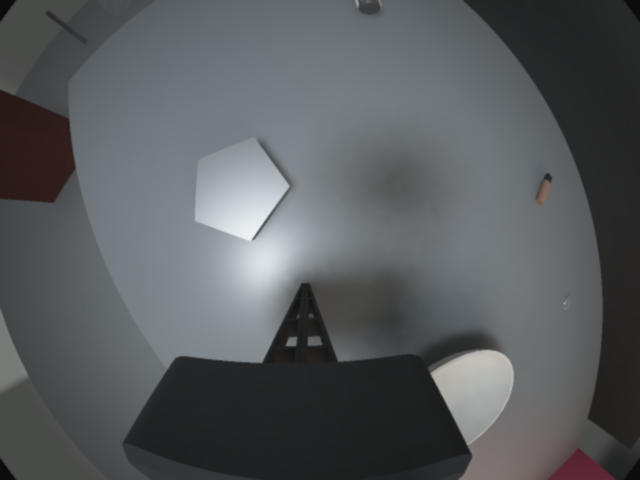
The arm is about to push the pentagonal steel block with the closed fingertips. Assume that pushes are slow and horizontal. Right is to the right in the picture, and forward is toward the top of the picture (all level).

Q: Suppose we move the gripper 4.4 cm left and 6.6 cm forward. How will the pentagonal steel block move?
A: It slides along with almost no turn.

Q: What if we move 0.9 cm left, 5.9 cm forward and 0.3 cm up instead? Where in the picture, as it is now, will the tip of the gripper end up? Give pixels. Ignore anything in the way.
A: (293, 210)

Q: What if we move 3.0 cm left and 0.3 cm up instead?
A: (266, 289)

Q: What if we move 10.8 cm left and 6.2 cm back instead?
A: (188, 350)
